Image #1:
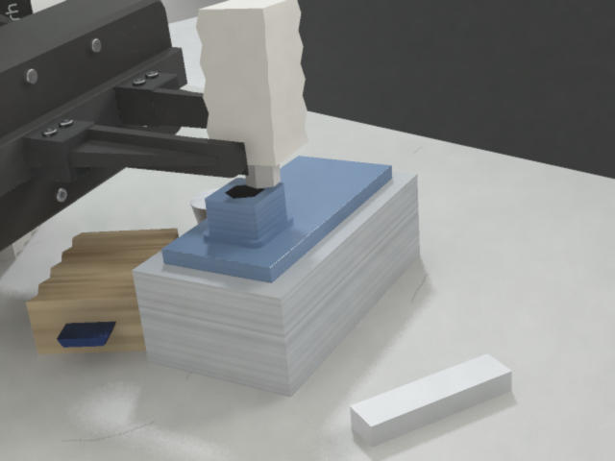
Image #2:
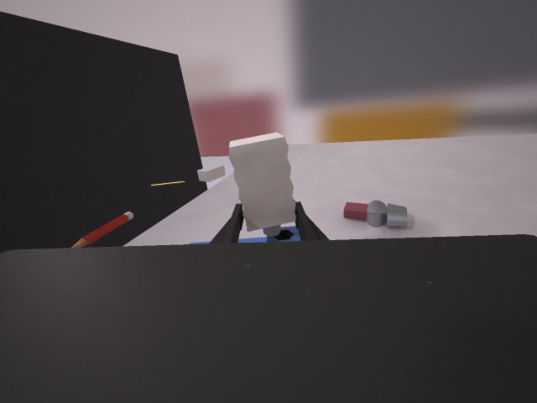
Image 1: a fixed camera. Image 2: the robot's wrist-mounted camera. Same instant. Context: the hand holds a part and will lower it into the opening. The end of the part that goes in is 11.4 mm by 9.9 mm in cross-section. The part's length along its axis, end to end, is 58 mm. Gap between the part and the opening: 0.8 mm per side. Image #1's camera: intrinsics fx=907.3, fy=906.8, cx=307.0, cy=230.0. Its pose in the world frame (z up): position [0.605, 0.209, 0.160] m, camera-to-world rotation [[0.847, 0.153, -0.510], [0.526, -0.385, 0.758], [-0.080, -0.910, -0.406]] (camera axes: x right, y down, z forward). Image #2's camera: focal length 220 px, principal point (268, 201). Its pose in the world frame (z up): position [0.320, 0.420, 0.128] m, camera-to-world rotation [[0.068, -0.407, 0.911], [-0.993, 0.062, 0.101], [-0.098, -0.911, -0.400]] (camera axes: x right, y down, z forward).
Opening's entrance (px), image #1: (244, 191)
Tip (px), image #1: (263, 183)
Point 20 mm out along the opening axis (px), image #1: (237, 132)
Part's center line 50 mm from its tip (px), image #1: (250, 28)
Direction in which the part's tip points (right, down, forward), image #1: [0.06, 0.94, 0.34]
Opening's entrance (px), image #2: (283, 234)
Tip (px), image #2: (272, 232)
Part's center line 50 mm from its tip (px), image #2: (257, 153)
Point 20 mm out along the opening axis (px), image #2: (280, 205)
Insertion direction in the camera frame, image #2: [0.10, 0.91, 0.40]
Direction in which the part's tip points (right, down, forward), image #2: [0.17, 0.90, 0.41]
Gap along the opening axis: 0.5 mm
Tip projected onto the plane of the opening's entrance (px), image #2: (272, 232)
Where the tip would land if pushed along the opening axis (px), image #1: (263, 185)
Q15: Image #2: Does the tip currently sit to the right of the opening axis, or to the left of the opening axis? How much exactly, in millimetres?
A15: Left, 6.5 mm
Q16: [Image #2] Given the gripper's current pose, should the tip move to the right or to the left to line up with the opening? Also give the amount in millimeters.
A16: Right, 6.5 mm
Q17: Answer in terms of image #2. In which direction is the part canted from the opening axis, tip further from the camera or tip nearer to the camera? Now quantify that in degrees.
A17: Further, 1°
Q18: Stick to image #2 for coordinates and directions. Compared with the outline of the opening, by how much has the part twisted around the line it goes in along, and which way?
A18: Anticlockwise, 9°.
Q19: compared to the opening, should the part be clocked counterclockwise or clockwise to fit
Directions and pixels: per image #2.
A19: clockwise
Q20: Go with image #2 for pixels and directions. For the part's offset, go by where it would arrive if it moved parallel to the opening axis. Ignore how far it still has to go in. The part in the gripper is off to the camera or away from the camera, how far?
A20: Away from the camera, 3.3 mm.
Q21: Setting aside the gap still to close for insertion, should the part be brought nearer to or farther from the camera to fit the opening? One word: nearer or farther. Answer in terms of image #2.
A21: nearer
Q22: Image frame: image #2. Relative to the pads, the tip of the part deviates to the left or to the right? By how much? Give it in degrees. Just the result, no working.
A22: Right, 8°
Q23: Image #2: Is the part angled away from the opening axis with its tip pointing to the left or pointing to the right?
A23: Right
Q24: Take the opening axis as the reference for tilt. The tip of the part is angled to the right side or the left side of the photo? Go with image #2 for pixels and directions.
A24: It is angled to the right side.
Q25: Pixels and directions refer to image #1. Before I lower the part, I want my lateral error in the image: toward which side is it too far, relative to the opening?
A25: The right.
